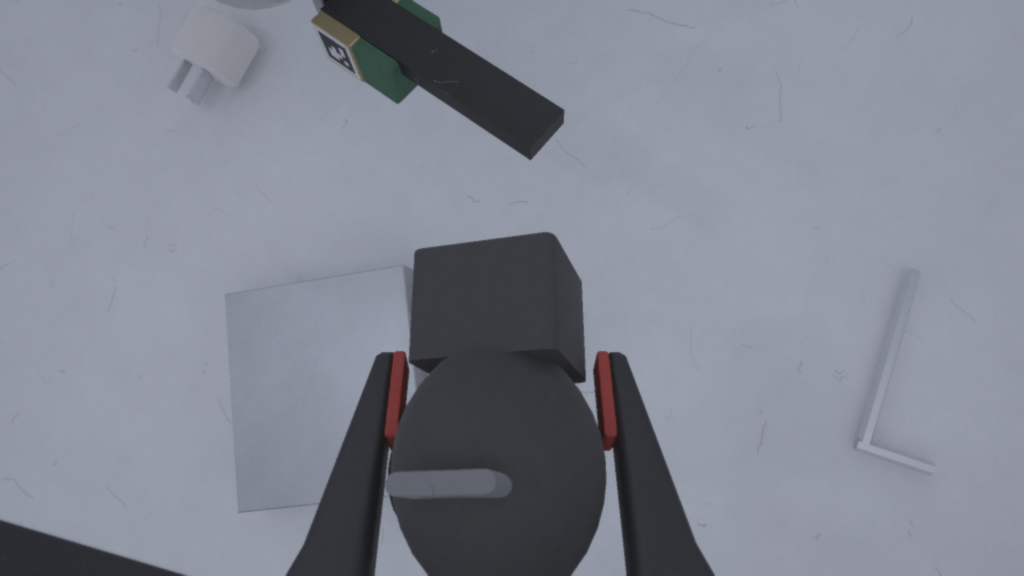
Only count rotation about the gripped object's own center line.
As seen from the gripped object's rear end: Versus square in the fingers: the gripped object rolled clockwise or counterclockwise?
Counterclockwise
